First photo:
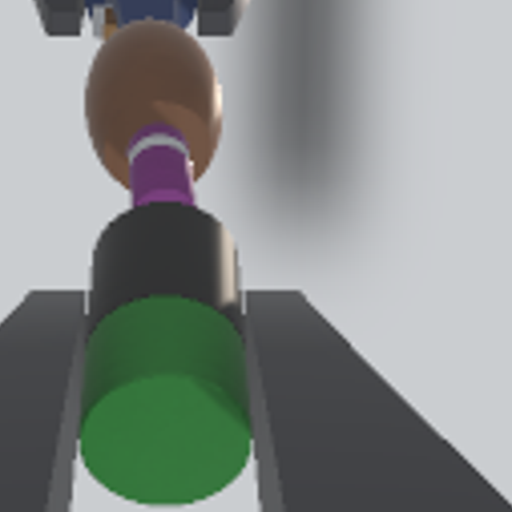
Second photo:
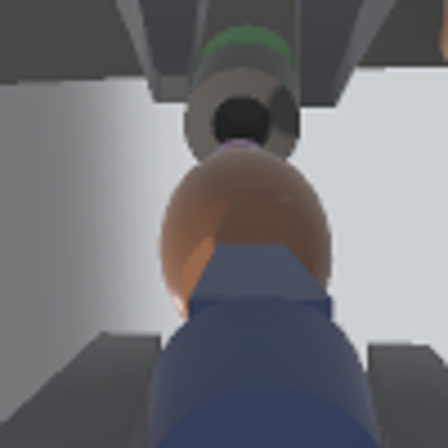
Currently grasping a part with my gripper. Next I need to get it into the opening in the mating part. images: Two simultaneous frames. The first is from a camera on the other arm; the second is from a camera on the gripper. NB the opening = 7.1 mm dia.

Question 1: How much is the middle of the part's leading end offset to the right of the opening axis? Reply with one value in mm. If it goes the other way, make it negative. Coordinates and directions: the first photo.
0.0

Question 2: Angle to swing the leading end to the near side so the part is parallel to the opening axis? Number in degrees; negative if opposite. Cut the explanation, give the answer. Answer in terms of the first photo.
0

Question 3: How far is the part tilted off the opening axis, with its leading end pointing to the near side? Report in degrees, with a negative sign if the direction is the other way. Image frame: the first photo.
0

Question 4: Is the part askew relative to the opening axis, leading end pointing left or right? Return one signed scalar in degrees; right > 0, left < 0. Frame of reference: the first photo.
3

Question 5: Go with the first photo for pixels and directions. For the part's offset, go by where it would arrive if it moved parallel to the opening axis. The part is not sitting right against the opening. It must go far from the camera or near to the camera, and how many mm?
Near to the camera, by 1.7 mm.

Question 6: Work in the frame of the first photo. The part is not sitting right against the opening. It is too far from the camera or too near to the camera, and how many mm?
Too far from the camera, by 1.7 mm.

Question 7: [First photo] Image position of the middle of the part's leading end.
[164, 215]

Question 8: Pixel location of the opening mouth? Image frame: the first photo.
[165, 264]

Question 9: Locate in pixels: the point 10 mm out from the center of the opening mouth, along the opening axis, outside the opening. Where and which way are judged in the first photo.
[165, 210]

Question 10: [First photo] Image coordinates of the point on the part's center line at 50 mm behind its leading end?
[144, 24]

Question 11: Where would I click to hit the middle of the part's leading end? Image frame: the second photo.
[238, 167]

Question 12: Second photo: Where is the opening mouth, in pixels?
[241, 125]

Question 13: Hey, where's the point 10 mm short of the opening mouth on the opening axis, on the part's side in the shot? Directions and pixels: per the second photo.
[239, 148]

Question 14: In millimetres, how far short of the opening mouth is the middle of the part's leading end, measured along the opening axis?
11.8 mm

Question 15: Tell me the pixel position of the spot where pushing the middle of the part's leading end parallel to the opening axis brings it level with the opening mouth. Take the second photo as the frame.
[241, 139]

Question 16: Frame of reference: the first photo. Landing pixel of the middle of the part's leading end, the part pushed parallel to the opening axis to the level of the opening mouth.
[164, 280]
